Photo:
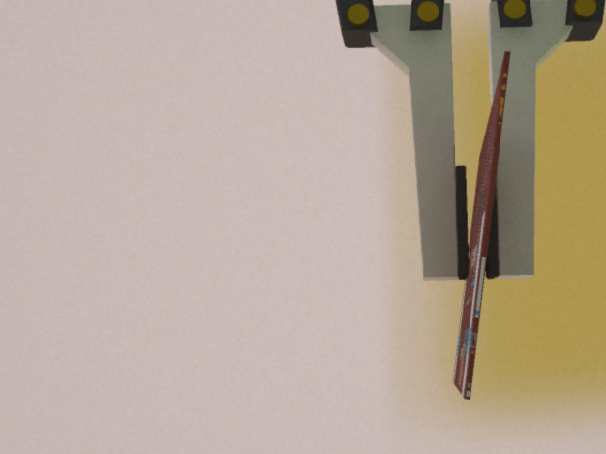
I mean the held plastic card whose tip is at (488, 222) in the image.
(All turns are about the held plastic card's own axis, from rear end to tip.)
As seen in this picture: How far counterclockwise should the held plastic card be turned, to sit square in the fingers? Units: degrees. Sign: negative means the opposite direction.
8
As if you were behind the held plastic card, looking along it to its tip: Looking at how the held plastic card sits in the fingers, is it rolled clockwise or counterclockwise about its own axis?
counterclockwise
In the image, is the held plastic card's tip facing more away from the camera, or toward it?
toward
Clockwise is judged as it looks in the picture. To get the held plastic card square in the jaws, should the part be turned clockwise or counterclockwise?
counterclockwise
